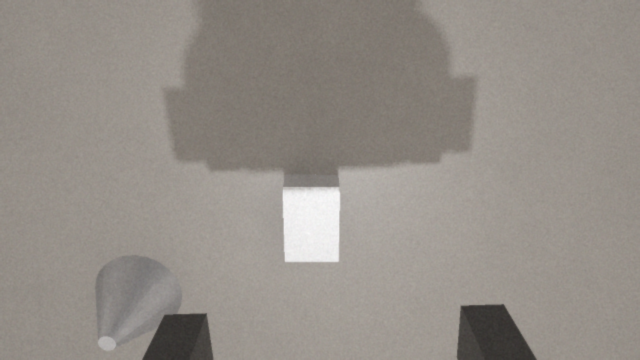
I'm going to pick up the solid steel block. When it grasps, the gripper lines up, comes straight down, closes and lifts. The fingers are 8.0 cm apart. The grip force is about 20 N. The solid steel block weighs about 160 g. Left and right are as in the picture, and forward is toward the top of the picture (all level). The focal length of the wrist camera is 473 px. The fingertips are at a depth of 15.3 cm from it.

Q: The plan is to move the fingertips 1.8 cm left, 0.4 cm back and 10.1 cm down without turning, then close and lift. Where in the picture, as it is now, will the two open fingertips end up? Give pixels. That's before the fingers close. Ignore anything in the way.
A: (220, 217) and (371, 212)

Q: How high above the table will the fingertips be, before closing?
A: 0.7 cm

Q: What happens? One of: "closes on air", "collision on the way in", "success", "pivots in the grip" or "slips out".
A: success

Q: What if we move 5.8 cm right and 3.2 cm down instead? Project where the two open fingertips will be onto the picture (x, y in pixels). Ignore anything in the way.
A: (378, 284) and (586, 277)

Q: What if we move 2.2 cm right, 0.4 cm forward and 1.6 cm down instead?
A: (281, 298) and (509, 291)

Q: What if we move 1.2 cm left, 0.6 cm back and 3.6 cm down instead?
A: (202, 290) and (402, 284)

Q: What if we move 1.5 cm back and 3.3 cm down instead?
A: (231, 313) and (432, 307)
